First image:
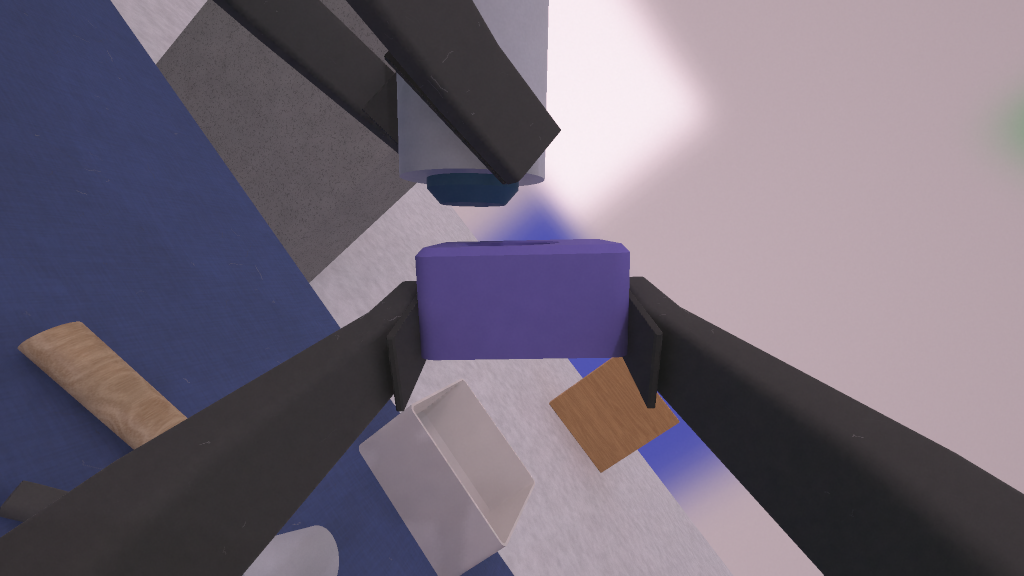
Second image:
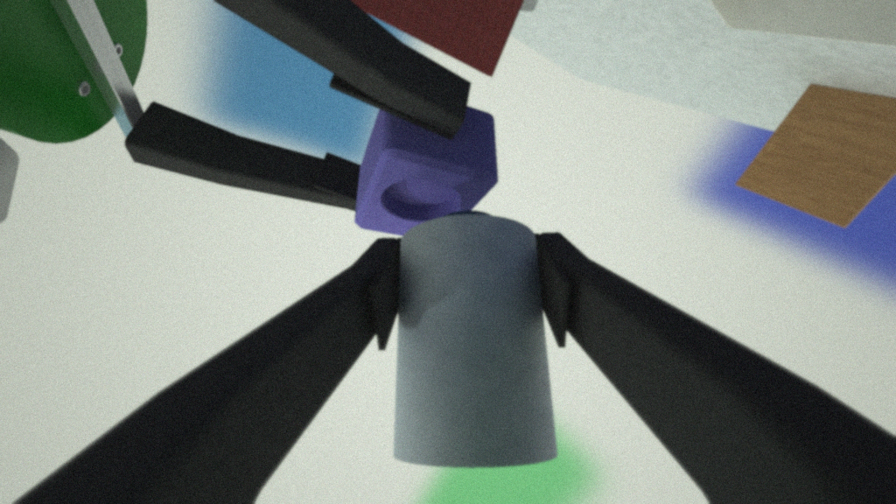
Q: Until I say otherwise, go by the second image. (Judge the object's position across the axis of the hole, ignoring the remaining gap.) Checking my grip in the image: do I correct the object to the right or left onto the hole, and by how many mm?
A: Left, 16 mm
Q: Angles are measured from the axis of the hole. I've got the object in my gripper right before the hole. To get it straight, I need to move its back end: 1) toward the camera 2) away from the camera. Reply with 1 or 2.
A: 1
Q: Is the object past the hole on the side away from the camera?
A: No
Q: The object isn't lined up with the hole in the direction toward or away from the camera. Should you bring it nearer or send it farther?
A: Farther
